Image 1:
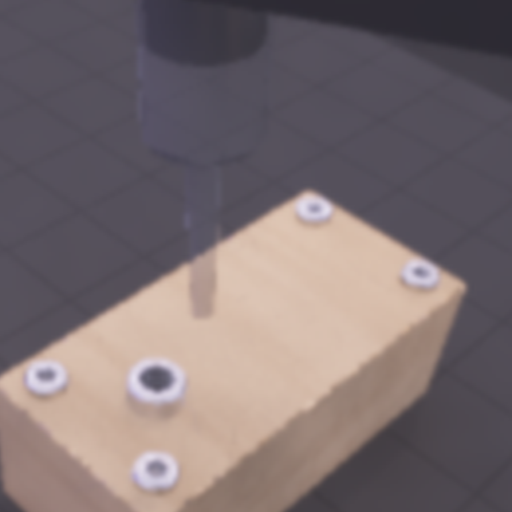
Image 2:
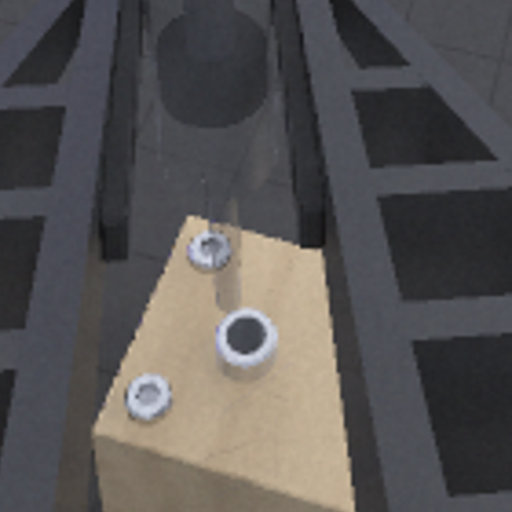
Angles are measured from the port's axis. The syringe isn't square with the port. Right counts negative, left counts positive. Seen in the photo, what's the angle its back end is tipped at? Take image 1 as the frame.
4°

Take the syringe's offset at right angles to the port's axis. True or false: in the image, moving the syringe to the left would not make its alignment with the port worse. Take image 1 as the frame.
True

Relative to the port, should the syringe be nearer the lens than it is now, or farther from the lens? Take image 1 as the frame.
Farther
